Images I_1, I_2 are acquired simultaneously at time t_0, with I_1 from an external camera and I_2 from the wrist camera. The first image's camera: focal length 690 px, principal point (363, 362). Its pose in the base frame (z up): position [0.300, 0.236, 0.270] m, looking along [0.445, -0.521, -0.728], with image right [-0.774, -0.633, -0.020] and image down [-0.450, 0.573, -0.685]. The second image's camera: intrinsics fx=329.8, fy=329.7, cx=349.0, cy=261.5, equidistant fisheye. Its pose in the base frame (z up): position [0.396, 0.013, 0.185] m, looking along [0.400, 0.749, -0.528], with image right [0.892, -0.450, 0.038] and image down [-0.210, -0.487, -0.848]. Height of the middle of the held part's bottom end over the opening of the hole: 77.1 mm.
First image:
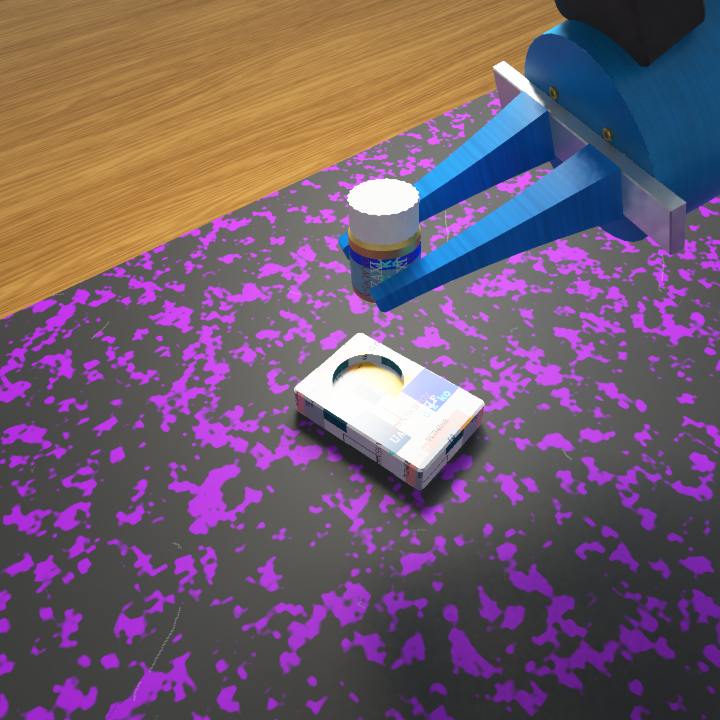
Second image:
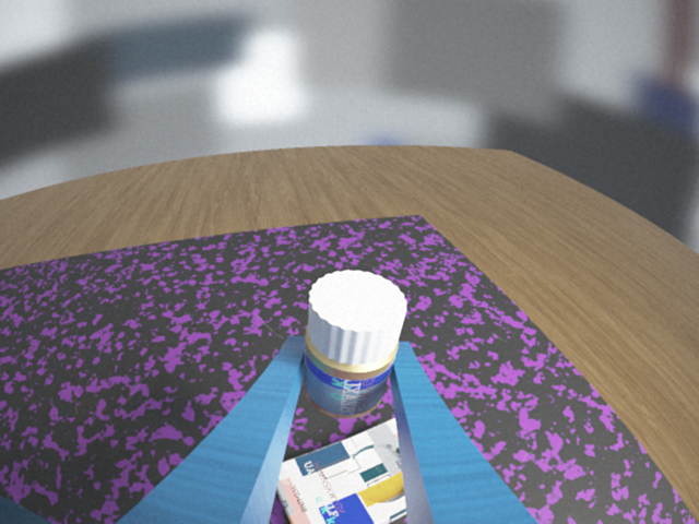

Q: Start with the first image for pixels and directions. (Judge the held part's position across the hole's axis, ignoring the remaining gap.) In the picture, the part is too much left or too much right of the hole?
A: Too much right
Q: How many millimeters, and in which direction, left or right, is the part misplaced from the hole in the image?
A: 8.4 mm, right
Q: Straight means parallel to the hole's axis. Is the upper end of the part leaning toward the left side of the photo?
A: Yes
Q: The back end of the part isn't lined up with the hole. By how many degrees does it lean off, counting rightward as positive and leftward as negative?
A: -2°
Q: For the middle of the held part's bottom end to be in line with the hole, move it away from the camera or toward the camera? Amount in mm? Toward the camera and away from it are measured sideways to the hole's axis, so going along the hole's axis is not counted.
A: away, 19.9 mm
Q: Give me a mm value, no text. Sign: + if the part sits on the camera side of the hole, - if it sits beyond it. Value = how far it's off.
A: 19.9
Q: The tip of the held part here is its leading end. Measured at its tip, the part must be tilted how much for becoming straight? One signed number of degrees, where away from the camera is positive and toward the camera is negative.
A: +4°
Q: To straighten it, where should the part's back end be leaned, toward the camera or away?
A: It should be leaned toward the camera.
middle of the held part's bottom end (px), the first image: (386, 287)
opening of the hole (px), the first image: (368, 380)
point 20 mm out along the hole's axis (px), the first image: (367, 351)
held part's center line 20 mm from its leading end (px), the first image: (384, 243)
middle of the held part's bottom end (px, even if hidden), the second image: (343, 388)
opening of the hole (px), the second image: (381, 472)
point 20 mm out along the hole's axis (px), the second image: (386, 457)
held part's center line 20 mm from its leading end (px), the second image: (350, 349)
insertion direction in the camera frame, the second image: [-0.04, 0.85, 0.53]
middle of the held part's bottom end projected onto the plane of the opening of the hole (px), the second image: (339, 471)
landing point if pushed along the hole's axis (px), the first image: (385, 411)
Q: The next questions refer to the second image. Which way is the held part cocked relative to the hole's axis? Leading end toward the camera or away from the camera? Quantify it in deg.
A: toward, 1°
